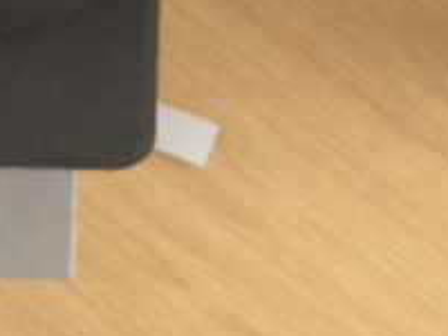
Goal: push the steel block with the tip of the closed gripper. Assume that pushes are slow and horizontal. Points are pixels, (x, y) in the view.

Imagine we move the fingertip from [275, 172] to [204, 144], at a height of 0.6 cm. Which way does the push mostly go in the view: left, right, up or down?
left

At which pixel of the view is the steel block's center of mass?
[175, 132]

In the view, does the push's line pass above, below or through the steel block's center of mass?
Through it

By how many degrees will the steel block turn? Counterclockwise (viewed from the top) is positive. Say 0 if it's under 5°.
0
